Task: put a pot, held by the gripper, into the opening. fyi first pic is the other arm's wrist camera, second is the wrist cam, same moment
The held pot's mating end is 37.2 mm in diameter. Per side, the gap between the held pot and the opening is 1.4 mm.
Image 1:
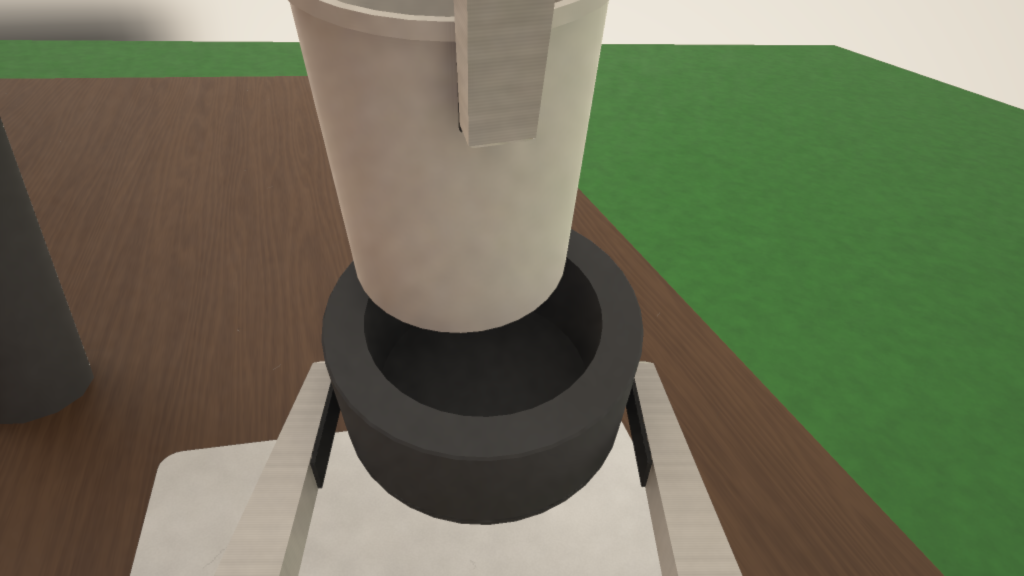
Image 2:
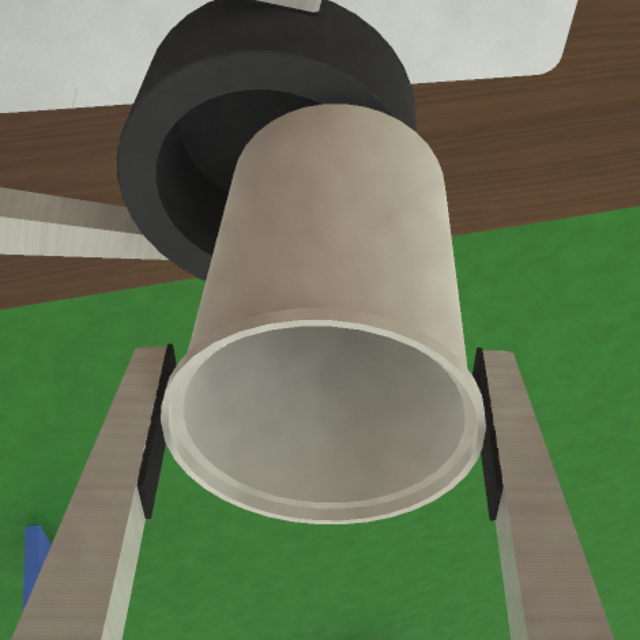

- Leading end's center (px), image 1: (461, 249)
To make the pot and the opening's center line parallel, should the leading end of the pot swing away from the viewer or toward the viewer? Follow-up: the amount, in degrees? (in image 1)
0 degrees
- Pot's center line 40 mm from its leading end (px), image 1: (453, 33)
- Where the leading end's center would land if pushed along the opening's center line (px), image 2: (339, 186)
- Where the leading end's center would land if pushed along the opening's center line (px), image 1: (461, 261)
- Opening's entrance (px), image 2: (268, 188)
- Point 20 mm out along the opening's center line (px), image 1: (483, 225)
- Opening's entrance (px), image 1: (484, 312)
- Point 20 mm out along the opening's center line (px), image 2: (256, 261)
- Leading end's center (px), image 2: (339, 196)
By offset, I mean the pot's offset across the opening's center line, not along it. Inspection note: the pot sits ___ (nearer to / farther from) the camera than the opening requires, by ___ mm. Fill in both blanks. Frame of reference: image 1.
Farther from, 12 mm
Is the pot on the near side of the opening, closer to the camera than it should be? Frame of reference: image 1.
No
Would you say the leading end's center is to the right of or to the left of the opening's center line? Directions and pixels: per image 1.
Left
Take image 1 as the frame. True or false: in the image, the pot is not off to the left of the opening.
False
